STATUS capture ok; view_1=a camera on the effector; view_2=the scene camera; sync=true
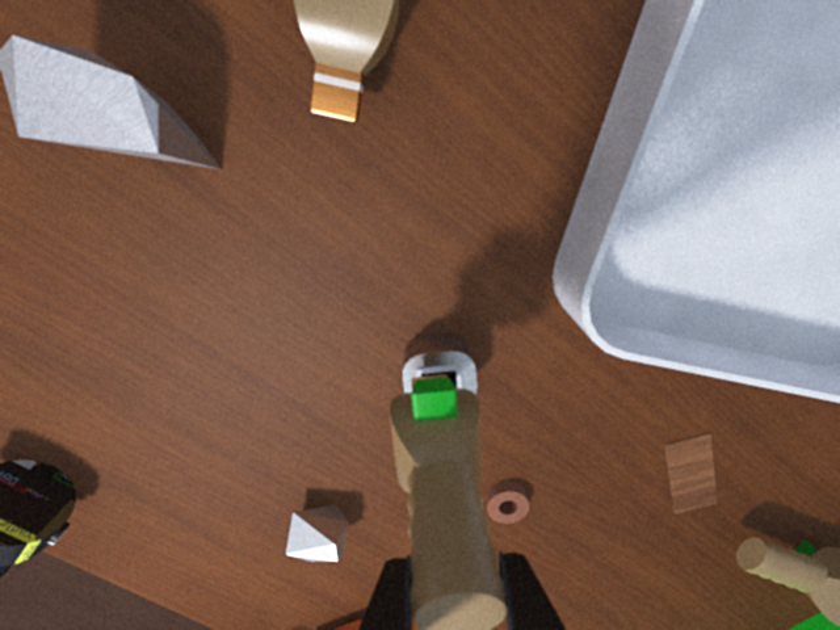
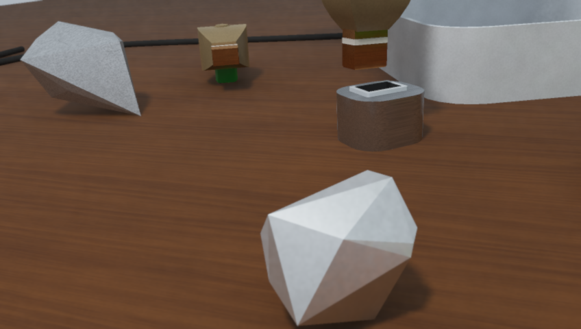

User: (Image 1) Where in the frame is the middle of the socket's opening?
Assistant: x=439, y=382

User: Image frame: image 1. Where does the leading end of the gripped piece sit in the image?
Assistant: x=429, y=385

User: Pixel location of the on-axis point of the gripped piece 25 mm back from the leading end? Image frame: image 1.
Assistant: x=434, y=423

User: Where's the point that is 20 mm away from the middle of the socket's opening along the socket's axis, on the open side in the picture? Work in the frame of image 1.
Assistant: x=442, y=411

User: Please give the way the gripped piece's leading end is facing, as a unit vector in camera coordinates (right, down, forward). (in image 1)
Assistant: [-0.04, -0.34, 0.94]

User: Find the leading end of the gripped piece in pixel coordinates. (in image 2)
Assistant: x=364, y=66

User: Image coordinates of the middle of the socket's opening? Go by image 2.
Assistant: x=378, y=86

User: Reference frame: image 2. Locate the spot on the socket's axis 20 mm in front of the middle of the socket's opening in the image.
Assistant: x=378, y=30

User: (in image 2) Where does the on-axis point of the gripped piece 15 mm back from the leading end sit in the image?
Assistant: x=365, y=24

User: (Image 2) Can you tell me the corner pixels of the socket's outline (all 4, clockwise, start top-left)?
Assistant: x=354, y=86, x=386, y=81, x=401, y=85, x=368, y=91

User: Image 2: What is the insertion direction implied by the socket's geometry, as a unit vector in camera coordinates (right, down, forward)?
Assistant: [0.05, 0.93, 0.37]

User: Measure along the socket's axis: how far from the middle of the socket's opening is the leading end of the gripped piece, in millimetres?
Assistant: 7.1 mm

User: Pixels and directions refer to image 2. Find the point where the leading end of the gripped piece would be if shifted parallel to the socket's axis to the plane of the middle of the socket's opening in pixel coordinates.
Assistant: x=364, y=86

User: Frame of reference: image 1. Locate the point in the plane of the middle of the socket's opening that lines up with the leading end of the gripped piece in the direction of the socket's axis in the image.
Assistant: x=429, y=376

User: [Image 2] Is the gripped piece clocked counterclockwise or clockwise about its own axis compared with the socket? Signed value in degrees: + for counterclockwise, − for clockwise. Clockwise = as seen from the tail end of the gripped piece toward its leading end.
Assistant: -2

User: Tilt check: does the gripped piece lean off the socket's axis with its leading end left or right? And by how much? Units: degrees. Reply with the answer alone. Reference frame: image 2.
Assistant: 1 degree left

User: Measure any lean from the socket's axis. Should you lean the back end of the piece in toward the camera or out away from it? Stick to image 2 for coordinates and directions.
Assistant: toward

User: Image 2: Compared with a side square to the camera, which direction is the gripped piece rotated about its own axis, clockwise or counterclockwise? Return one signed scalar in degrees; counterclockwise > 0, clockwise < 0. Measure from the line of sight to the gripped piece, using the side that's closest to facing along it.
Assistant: 32

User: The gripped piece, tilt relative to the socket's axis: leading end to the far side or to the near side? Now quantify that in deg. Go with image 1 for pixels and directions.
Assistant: 2 degrees to the far side

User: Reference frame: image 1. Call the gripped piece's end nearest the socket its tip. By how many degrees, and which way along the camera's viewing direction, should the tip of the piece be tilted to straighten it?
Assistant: 2° toward the camera
